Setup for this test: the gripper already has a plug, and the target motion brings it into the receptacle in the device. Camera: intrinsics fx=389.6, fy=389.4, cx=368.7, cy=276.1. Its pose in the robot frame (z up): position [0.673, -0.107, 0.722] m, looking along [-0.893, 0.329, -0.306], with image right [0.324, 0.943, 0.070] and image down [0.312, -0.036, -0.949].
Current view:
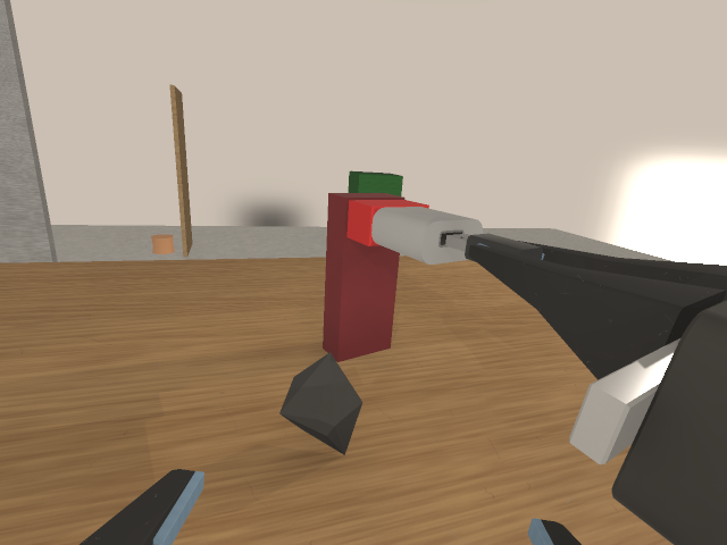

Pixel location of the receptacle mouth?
[451, 238]
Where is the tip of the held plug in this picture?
[455, 239]
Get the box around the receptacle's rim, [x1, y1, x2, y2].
[439, 231, 462, 245]
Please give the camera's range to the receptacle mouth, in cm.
17.4 cm
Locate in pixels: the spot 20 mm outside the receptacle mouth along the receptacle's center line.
[487, 249]
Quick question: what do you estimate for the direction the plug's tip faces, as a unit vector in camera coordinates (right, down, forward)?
[-0.55, -0.29, 0.78]
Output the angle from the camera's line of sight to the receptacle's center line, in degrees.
48°
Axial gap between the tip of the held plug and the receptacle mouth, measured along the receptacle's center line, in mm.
3 mm
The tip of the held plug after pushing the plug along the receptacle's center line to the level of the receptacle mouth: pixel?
[451, 238]
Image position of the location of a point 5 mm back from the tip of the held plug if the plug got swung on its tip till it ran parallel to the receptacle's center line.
[464, 242]
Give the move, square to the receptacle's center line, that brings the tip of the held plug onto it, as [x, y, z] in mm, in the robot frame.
[0.0, 0.0, -0.1]
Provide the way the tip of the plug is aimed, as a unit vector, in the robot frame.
[-0.97, -0.26, 0.00]
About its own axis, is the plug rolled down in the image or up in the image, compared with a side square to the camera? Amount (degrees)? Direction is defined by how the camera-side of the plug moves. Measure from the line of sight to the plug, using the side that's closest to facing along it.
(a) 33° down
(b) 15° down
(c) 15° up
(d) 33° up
b
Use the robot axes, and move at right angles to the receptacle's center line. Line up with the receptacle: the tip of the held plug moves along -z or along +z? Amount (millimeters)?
0 mm
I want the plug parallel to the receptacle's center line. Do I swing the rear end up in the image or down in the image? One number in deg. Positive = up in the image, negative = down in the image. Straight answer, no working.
0
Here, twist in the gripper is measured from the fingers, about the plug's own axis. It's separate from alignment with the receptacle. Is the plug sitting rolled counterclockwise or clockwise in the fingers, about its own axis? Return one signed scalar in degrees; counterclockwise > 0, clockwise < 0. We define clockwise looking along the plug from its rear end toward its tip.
0
